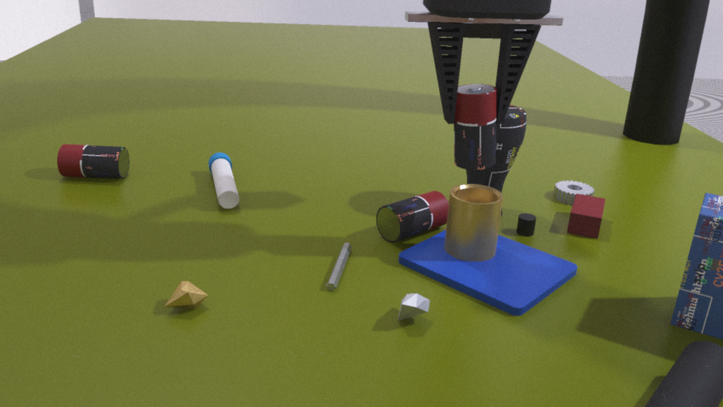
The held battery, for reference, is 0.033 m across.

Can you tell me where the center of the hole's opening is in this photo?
(476, 193)
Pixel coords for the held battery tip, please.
(474, 162)
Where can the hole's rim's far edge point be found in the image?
(477, 185)
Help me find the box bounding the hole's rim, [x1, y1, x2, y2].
[454, 185, 498, 202]
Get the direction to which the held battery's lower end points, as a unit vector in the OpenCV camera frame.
[0.07, 0.91, 0.41]
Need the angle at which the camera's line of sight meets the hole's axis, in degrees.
68
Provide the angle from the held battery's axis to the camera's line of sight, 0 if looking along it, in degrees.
69
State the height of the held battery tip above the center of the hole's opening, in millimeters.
22.3
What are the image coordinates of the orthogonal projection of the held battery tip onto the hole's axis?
(479, 167)
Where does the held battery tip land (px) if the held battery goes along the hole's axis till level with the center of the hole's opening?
(471, 188)
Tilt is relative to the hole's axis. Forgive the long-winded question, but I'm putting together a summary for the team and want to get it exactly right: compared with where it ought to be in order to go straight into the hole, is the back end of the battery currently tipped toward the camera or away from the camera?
Toward
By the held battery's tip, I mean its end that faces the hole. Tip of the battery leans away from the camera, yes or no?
Yes
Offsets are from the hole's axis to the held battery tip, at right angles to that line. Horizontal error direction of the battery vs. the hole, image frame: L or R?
L
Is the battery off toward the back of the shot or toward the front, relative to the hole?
Toward the back
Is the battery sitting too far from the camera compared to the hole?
Yes
